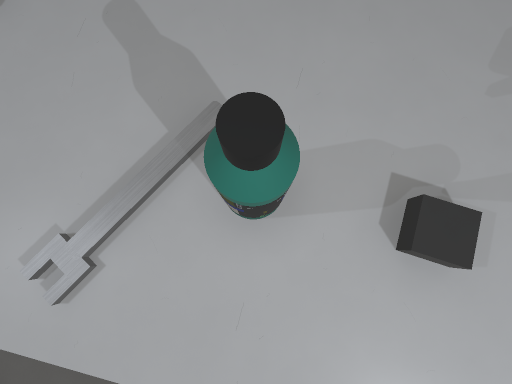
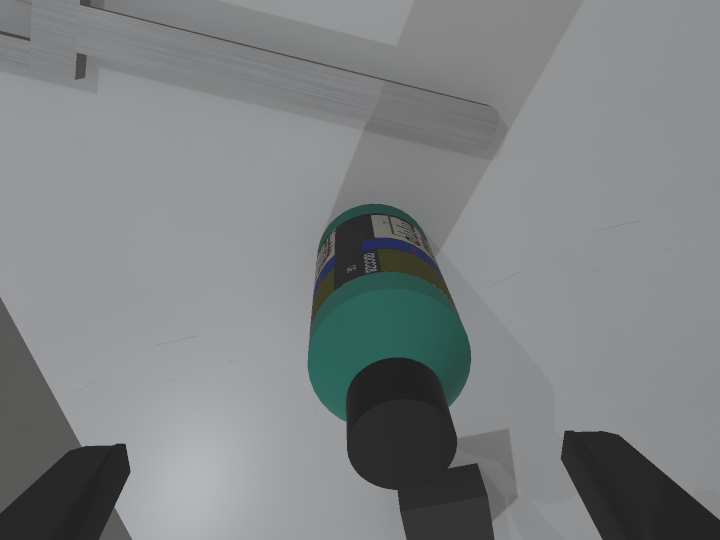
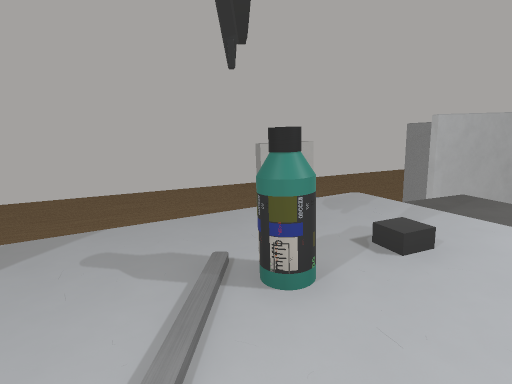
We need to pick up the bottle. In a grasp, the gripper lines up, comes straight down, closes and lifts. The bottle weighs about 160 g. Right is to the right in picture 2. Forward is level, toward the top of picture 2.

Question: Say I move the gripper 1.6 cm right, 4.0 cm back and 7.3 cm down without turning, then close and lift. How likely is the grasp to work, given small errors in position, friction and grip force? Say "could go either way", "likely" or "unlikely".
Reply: likely
